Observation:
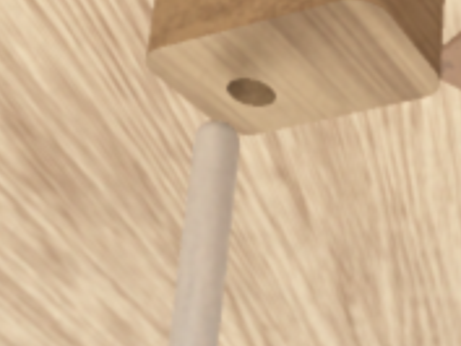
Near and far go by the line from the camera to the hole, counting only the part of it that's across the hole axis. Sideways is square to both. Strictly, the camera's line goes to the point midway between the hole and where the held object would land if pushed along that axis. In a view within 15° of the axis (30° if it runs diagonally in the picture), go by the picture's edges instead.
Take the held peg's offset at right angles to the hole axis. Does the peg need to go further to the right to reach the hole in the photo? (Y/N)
Y

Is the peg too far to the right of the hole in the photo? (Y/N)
N

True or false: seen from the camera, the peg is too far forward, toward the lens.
True
